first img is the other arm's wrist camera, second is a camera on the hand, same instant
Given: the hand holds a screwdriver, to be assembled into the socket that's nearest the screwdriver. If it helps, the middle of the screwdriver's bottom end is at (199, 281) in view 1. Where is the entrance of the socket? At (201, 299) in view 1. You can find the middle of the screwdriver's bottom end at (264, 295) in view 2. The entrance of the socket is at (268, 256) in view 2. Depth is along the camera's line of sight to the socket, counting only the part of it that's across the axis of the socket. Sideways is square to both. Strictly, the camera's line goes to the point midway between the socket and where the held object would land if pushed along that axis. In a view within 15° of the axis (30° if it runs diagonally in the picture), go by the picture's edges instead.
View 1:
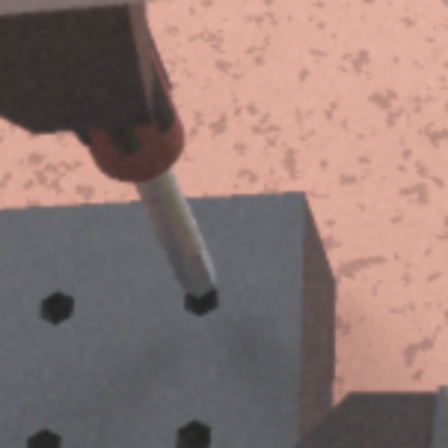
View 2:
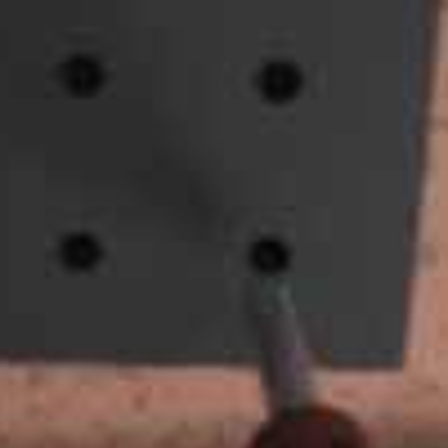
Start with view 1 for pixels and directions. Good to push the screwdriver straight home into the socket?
Not yet. Swing the screwdriver's back end 3 degrees toward the camera, pivoting on its tip. Turn it 2 degrees clockwise, as seen from its back end. Move the screwdriver 0.9 mm left and 1.4 mm away from the camera. Then push it straight in.

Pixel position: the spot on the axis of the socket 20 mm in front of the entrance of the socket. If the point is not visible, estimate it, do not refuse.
(169, 235)

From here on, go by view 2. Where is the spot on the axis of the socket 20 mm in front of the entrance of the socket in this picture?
(280, 335)

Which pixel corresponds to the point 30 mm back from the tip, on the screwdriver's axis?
(299, 429)

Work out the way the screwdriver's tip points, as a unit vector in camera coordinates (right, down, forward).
[-0.07, -0.50, 0.86]

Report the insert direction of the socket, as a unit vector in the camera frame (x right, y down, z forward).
[-0.02, -0.50, 0.86]

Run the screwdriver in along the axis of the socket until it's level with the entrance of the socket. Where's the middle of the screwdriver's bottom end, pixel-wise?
(260, 267)

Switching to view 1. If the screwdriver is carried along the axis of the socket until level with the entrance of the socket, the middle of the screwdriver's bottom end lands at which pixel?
(210, 304)
